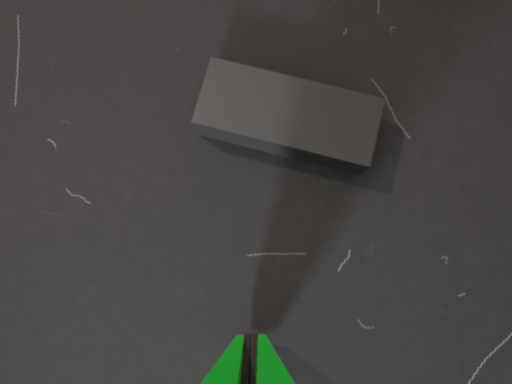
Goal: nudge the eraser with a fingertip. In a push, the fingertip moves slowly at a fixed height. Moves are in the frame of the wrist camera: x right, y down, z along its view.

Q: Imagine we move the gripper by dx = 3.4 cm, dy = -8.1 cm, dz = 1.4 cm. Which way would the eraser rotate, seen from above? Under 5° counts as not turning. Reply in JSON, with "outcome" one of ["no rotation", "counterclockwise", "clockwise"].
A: {"outcome": "counterclockwise"}

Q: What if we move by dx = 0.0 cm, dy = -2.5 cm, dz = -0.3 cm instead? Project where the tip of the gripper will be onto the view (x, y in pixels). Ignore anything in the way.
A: (251, 266)
